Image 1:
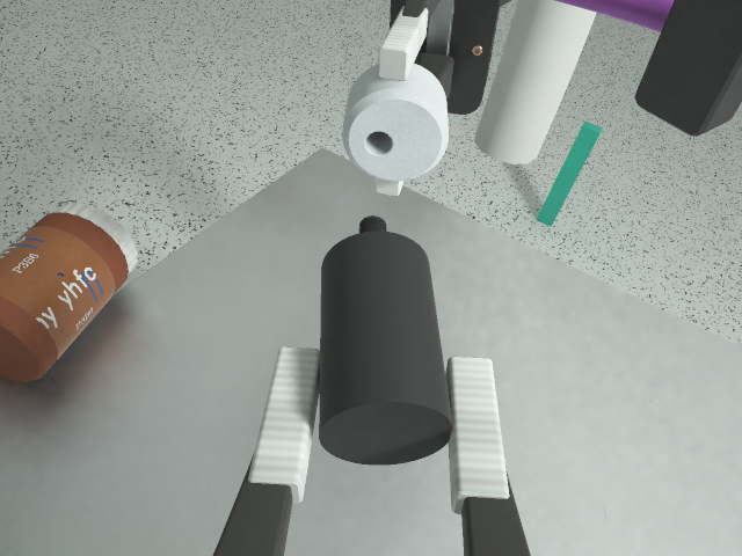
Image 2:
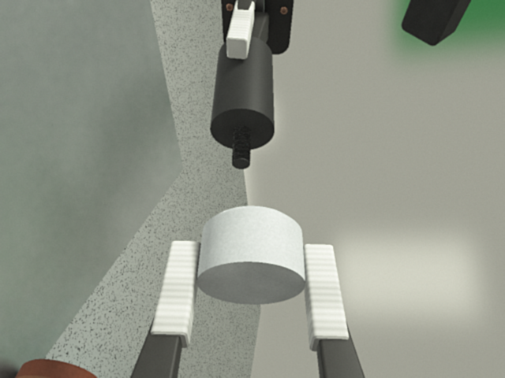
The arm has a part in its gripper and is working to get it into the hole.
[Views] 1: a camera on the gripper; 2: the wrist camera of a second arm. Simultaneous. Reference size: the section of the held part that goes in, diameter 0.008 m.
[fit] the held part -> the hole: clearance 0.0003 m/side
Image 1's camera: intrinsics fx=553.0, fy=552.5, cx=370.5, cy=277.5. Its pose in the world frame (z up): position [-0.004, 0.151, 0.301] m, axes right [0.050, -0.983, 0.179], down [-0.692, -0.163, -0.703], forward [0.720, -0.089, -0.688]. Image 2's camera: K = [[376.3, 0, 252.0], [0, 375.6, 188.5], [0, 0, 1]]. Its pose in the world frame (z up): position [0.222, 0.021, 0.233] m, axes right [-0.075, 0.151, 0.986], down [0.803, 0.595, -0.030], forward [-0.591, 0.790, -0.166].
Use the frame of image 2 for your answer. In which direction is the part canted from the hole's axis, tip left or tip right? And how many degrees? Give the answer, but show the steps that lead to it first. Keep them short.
Tip at (241, 164)
50 mm back along its center line: (244, 80)
If it were straight, that would be at (245, 88)
The difference has a component of 0.8 px left
At about 2.03 px/mm, that's 0.8 / 2.03 = 0.4 mm
Its tail end leans asin(0.4 / 50) = 0° that way
Answer: 0°

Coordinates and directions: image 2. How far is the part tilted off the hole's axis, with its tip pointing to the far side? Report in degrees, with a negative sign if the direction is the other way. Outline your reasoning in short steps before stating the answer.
Tip at (241, 164)
50 mm back along its center line: (244, 80)
If it were straight, that would be at (245, 88)
The difference has a component of 8.4 px to the near side
At about 1.66 px/mm, that's 8.4 / 1.66 = 5.1 mm
Its tail end leans asin(5.1 / 50) = 6° that way, so its tip points to the far side
Answer: +6
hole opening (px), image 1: (378, 144)
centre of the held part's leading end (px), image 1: (372, 225)
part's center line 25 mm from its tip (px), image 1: (376, 290)
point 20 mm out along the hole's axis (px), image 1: (375, 181)
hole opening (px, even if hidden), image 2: (249, 236)
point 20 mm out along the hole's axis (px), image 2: (250, 192)
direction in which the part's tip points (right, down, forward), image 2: [-0.02, 0.86, -0.52]
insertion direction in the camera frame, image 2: [-0.02, 0.80, -0.60]
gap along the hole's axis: 34.6 mm
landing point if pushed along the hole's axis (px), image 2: (237, 236)
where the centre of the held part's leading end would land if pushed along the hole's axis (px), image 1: (378, 155)
